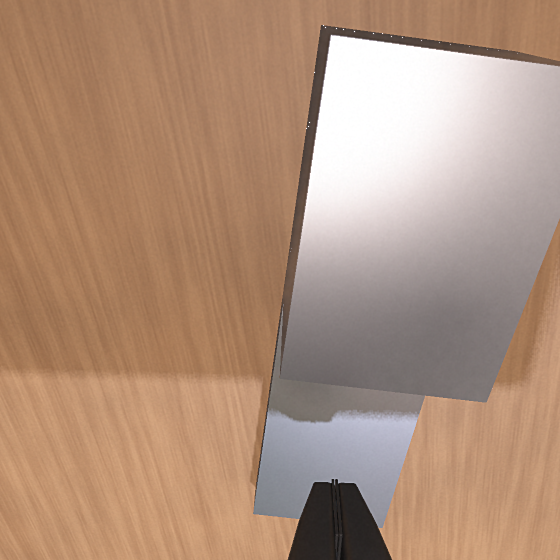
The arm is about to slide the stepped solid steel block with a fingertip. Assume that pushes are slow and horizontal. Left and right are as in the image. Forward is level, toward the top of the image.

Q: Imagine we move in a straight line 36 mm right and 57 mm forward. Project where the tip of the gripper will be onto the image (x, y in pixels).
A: [539, 295]

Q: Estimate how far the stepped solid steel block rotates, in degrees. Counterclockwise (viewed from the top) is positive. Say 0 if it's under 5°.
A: 22
